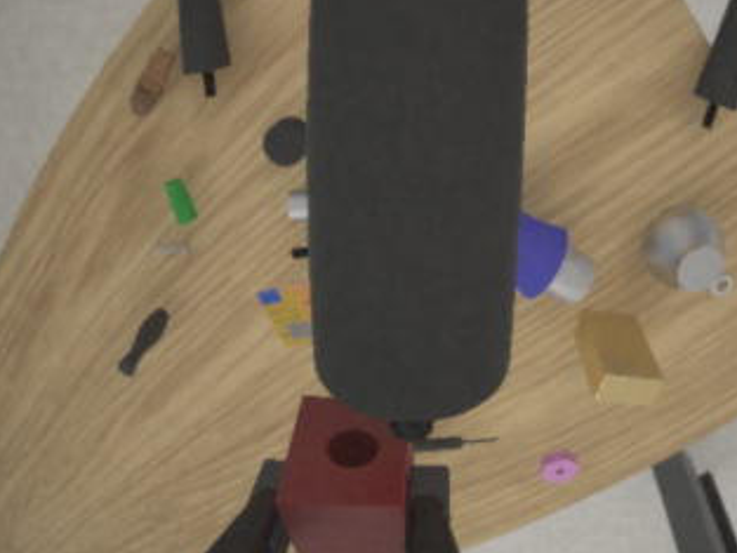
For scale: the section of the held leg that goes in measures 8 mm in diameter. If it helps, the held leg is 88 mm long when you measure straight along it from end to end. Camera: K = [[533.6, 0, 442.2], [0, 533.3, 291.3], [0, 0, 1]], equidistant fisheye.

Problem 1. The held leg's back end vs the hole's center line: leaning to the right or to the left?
Right

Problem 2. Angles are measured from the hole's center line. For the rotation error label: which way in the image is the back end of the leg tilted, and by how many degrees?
Right, 2°

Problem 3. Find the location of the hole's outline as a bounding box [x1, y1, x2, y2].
[327, 427, 377, 465]

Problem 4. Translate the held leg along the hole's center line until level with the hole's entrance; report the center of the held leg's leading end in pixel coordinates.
[412, 447]

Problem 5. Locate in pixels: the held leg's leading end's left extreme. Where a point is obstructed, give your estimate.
[389, 428]

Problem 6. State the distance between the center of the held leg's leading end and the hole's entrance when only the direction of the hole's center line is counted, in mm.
5.7

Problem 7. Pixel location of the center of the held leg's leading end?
[411, 426]

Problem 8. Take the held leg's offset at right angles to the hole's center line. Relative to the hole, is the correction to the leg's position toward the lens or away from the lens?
Away from the lens

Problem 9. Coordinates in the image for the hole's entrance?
[352, 445]

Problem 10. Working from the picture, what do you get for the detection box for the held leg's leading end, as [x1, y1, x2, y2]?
[389, 410, 433, 442]

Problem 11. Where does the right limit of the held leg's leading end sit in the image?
[433, 424]

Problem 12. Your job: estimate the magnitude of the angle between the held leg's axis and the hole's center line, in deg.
2
